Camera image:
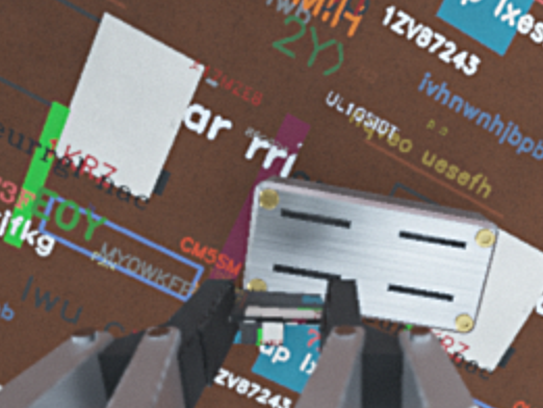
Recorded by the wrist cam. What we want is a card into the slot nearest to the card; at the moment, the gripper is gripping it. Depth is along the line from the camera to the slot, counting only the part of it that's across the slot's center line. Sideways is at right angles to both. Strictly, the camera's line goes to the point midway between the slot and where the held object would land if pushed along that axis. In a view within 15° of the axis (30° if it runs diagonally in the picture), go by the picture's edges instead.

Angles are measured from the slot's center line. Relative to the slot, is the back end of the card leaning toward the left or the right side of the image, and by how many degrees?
Toward the right side, 4 degrees
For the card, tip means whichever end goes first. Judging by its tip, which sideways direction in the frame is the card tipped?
Left
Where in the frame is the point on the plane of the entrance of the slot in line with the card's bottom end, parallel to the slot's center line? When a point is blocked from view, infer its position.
(292,271)
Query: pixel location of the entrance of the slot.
(307,273)
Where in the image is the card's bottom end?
(281,294)
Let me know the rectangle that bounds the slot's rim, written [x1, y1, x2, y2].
[272, 263, 341, 283]
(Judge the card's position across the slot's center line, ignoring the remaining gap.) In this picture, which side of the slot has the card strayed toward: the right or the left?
It has strayed toward the left.
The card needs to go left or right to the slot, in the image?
Right
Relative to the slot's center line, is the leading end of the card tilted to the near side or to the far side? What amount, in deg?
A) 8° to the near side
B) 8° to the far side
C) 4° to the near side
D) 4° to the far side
B
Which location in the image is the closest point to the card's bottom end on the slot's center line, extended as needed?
(299,297)
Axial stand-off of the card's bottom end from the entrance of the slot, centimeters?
Can't tell exactly from this far: about 1.60 to 3.60 cm. A closer look would settle it.
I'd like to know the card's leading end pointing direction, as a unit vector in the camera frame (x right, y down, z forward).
[-0.15, -0.17, 0.97]
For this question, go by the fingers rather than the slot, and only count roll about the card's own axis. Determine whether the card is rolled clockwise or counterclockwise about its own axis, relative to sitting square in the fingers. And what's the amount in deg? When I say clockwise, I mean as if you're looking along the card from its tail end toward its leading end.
5° clockwise
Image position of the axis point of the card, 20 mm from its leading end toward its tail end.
(280,309)
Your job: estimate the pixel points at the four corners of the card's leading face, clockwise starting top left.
(242,289), (320,293), (320,300), (242,296)
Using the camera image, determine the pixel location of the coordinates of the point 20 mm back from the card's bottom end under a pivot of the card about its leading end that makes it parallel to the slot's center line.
(272,317)
